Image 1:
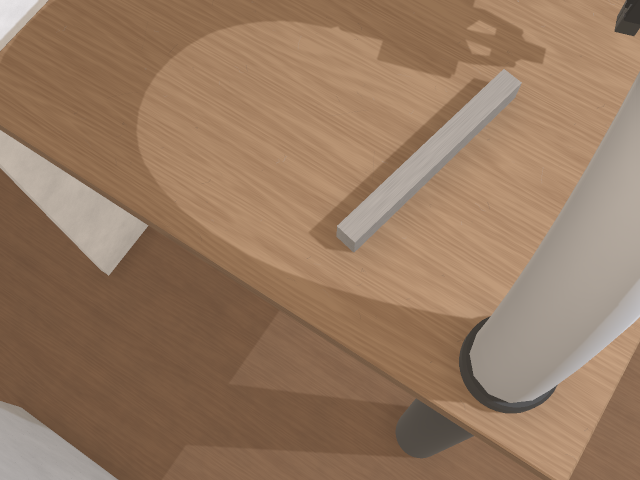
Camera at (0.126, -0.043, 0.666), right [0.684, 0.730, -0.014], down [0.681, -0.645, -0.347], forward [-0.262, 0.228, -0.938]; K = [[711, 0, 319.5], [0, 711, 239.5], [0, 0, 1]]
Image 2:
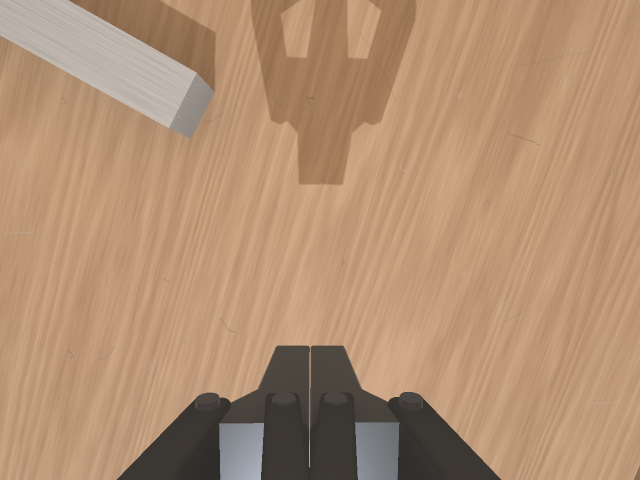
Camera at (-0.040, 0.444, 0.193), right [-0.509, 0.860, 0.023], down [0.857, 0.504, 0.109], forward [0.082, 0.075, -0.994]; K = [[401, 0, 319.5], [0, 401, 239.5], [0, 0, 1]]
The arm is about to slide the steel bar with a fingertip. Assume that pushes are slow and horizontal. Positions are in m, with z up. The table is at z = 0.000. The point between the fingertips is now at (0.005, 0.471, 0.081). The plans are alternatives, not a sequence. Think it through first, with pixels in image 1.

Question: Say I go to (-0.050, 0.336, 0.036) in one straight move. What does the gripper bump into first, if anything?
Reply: Path of the gripper's tip: (625, 25) to (481, 96)
Height above the table: 0.081 m to 0.036 m
Nothing is in the way.
Answer: Nothing

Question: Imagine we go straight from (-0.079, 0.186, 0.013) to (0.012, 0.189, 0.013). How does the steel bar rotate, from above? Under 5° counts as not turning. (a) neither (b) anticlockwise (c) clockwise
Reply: Center of mass: (430, 158)
Path: (354, 180) to (422, 240)
Looking along the push, its line passes 0.071 m right of the center of mass.
Pushing on the right turns it counterclockwise.
Answer: b

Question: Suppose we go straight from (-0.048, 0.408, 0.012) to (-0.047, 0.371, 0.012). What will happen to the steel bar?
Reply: Center of mass: (430, 158)
Path: (523, 69) to (501, 90)
Looking along the push, its line passes 0.001 m right of the center of mass.
That leaves almost no lever to turn it.
Answer: It slides along with almost no turn.

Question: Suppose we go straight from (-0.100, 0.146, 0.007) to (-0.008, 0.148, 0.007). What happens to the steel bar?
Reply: Center of mass: (430, 158)
Path: (311, 193) to (377, 254)
Looking along the push, its line passes 0.111 m right of the center of mass.
Pushing on the right turns it counterclockwise.
Answer: It slides, and turns counterclockwise by about 20° (seen from above).

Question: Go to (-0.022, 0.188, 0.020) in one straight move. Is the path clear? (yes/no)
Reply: Path of the gripper's tip: (625, 25) to (397, 214)
Height above the table: 0.081 m to 0.020 m
After 0.246 m, a finger hits the steel bar at (425, 174).
Answer: no
